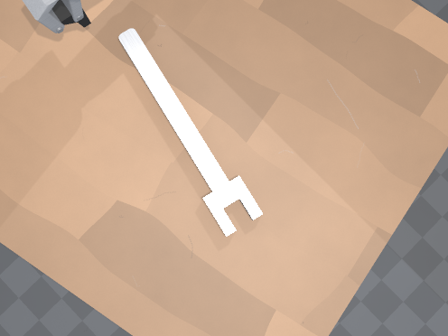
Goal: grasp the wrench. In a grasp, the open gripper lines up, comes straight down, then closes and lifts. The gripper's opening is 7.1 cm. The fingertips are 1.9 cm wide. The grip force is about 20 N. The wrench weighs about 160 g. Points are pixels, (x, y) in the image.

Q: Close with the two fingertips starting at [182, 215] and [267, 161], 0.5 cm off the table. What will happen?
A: It's held firmly, and lifts cleanly.
